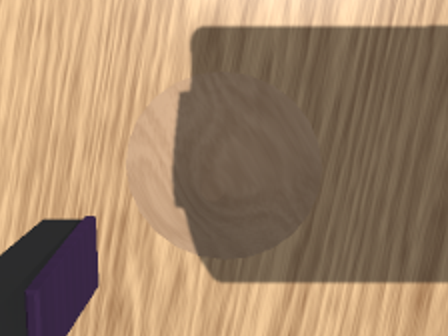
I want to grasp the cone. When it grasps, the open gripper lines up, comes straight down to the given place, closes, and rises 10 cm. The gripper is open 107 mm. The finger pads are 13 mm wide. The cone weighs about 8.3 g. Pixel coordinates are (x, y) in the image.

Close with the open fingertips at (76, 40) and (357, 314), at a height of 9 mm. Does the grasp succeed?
No.
